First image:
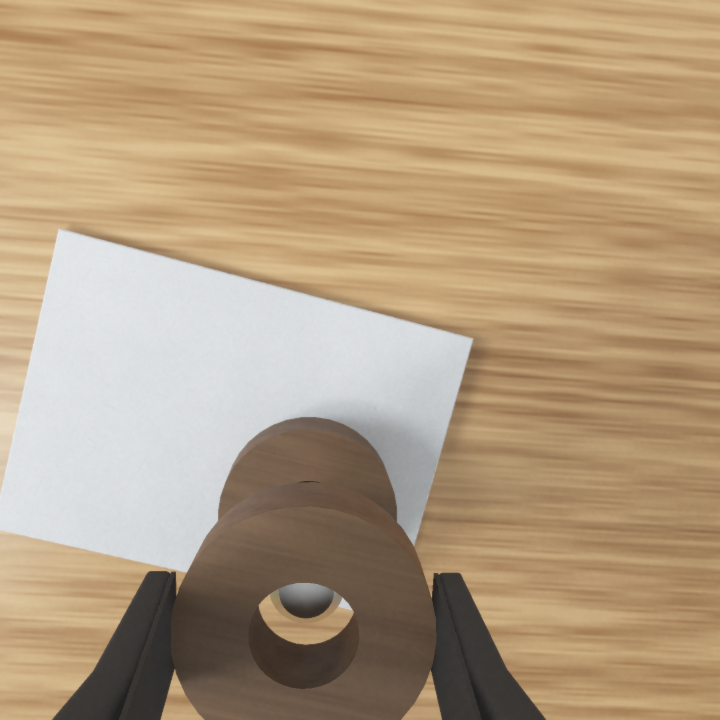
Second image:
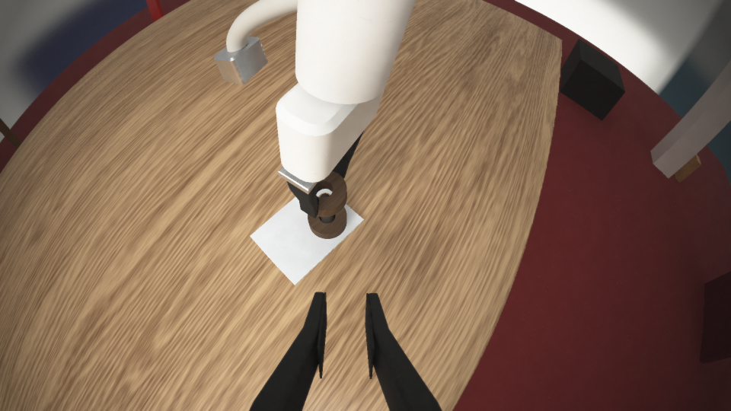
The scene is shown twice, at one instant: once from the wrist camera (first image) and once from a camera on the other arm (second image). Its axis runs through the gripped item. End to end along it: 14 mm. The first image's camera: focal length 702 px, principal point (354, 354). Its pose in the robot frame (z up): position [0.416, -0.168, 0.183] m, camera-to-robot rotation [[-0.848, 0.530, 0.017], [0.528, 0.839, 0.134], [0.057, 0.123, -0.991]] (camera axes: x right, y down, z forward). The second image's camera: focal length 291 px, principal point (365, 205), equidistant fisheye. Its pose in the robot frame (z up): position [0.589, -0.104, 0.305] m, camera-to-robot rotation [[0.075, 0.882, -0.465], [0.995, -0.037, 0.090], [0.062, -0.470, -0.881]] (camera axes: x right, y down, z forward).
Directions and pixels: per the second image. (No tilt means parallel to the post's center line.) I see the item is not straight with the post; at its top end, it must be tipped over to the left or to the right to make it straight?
It must be tipped to the right.
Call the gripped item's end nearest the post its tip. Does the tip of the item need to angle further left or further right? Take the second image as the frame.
Further left
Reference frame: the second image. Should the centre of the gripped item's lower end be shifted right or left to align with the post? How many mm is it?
0 mm
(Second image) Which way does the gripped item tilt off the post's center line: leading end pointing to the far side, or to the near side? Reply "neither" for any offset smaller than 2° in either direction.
neither
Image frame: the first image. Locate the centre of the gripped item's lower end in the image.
(307, 597)
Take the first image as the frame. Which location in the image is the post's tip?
(306, 592)
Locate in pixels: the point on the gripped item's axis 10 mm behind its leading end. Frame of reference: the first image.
(305, 623)
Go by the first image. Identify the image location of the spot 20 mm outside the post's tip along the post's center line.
(305, 650)
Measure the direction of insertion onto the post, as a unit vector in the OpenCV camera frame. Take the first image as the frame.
[-0.06, -0.12, 0.99]
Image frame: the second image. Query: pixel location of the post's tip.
(324, 197)
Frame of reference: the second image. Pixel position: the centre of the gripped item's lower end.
(324, 196)
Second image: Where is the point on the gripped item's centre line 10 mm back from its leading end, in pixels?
(323, 191)
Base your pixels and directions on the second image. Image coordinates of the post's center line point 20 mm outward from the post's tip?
(323, 187)
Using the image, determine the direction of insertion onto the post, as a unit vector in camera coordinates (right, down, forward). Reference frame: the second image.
[-0.06, 0.47, 0.88]
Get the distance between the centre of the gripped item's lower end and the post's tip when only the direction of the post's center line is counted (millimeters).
2 mm
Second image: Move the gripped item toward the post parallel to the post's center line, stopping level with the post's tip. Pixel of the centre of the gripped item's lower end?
(325, 197)
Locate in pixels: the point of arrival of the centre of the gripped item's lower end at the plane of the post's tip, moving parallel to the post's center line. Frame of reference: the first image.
(307, 592)
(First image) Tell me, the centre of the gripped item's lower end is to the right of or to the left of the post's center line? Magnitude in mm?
0 mm
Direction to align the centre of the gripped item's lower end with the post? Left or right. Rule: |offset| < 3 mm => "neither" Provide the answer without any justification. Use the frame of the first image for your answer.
neither
